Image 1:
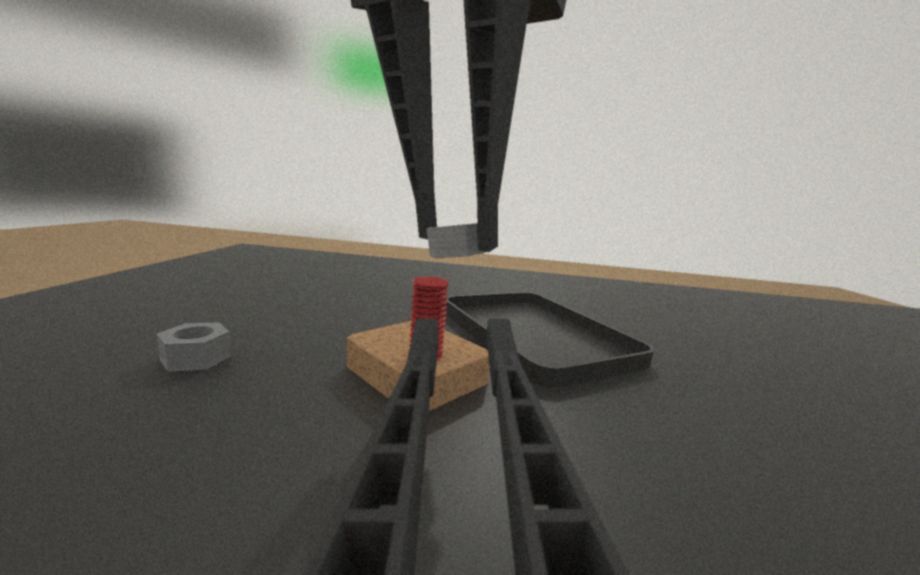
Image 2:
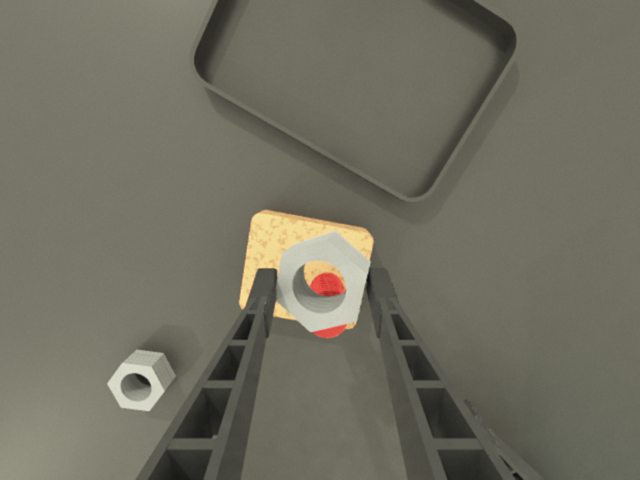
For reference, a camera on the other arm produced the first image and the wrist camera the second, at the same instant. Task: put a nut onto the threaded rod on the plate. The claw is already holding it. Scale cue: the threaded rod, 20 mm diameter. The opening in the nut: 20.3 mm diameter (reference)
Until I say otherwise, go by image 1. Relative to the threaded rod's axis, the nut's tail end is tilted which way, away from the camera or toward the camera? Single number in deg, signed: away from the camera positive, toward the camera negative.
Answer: +5
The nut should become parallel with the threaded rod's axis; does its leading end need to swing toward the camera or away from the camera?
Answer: Away
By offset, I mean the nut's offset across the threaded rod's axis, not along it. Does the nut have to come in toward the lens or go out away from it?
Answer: in
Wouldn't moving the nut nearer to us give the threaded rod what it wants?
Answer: Yes
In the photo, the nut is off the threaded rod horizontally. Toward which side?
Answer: The right side
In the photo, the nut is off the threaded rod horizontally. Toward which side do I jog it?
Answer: The left side
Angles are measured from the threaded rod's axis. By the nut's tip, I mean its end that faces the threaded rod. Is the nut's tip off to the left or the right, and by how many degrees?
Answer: The right, 11°
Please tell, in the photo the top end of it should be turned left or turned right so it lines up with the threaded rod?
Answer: right
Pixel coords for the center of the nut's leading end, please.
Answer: (459, 254)
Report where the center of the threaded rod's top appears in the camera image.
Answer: (430, 280)
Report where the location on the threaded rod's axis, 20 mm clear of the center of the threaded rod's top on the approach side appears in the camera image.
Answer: (433, 243)
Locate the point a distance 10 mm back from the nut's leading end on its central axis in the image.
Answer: (457, 237)
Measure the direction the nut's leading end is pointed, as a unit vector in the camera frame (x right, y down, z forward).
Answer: [0.10, 0.98, 0.17]
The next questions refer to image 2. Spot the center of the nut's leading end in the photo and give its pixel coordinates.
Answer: (327, 273)
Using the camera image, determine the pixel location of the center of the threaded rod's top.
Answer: (327, 319)
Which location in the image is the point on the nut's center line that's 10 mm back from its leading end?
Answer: (322, 281)
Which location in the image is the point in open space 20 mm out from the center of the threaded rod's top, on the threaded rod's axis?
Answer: (327, 339)
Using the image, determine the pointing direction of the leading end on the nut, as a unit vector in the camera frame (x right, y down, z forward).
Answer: [0.22, -0.21, 0.95]
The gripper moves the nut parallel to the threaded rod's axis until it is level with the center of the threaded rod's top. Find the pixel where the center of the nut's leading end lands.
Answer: (327, 265)
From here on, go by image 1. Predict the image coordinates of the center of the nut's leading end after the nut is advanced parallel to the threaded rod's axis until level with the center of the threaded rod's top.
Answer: (457, 274)
